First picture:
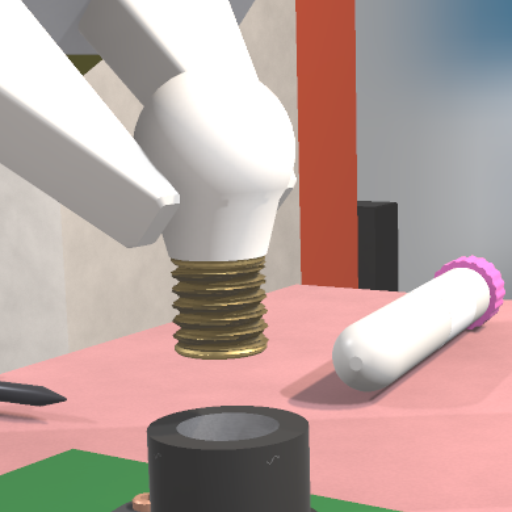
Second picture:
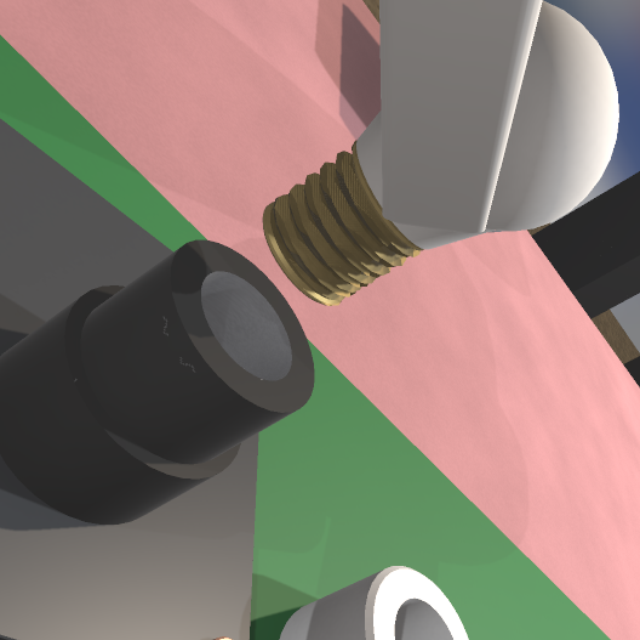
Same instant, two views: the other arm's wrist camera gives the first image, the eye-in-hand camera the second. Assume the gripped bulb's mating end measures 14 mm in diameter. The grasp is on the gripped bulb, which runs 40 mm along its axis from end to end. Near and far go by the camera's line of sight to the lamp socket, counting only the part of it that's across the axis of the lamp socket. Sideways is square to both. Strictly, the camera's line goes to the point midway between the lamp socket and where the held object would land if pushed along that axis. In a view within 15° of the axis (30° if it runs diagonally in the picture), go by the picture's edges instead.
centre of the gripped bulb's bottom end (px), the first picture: (221, 350)
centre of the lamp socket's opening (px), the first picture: (228, 426)
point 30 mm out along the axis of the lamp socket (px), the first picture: (221, 218)
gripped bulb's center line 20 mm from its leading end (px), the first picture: (216, 212)
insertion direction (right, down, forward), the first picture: [0.02, 0.98, 0.21]
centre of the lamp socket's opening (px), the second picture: (248, 325)
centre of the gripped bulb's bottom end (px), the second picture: (302, 256)
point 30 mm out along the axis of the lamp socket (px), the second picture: (451, 196)
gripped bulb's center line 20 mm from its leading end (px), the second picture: (441, 164)
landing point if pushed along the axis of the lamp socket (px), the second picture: (237, 299)
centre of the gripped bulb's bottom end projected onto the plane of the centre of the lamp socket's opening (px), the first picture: (223, 419)
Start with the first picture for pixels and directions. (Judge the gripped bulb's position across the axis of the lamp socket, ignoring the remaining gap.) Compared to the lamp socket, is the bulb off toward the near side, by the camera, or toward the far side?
Toward the far side, 3.6 mm.
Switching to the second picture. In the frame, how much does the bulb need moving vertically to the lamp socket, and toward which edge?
3.4 mm, toward the bottom edge
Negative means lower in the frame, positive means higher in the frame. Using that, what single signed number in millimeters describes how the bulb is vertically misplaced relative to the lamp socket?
+3.4 mm
